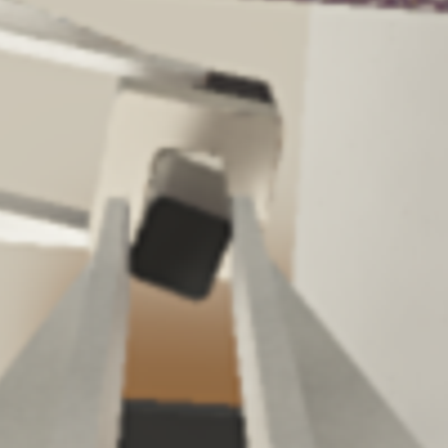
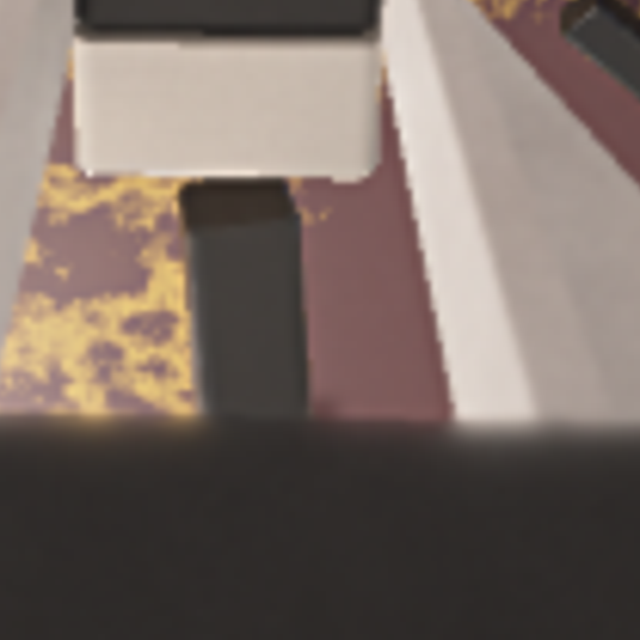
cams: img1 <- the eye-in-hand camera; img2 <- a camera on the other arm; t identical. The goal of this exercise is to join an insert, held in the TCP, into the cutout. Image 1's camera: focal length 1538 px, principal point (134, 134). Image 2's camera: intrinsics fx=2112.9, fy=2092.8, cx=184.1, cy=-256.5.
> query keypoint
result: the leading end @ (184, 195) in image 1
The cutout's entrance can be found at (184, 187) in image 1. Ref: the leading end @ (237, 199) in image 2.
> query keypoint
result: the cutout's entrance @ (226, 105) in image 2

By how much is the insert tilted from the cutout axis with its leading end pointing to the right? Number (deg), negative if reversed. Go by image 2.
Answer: -4
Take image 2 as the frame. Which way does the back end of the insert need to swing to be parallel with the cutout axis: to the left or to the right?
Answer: left
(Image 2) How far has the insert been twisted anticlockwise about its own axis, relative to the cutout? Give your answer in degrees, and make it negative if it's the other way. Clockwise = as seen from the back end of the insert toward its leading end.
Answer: -10
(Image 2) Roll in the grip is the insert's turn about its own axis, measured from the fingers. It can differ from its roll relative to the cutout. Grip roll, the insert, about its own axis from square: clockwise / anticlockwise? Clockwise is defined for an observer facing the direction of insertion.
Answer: clockwise
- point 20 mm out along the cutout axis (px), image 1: (185, 223)
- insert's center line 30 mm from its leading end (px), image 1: (180, 234)
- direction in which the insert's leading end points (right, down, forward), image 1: [0.05, -0.11, 0.99]
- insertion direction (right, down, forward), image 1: [0.03, -0.19, 0.98]
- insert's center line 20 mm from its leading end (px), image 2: (251, 402)
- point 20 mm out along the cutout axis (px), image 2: (224, 311)
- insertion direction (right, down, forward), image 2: [0.00, -0.94, -0.33]
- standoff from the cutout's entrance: 0.0088 m
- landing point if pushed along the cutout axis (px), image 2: (238, 106)
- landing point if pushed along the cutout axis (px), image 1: (184, 180)
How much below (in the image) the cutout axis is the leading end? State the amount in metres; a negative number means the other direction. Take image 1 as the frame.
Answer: -0.0010
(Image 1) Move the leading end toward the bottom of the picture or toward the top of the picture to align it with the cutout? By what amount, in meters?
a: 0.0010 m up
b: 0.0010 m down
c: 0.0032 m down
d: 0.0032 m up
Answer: b
